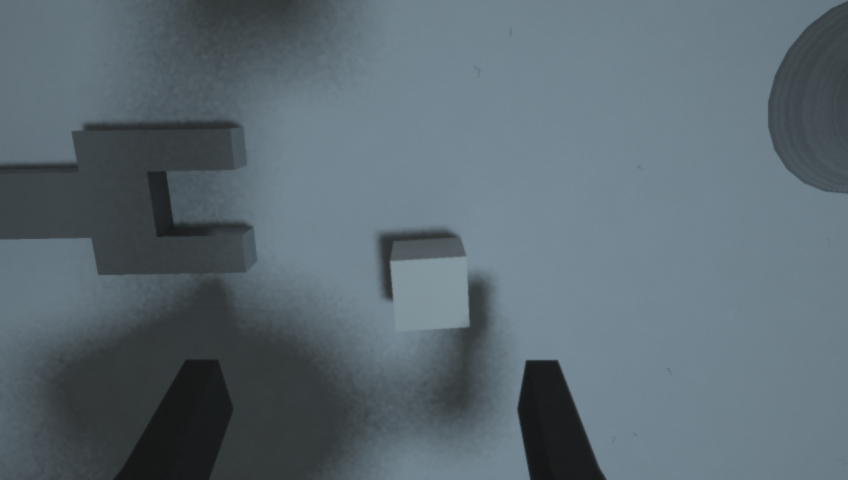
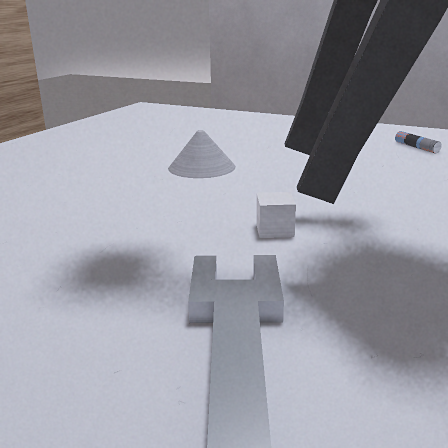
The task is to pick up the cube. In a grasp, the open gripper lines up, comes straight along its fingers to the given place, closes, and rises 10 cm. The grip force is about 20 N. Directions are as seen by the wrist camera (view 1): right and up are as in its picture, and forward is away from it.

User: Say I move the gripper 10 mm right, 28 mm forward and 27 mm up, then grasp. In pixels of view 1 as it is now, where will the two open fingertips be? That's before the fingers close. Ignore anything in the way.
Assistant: [298, 265] and [538, 266]

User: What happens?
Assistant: It's held firmly, and lifts cleanly.
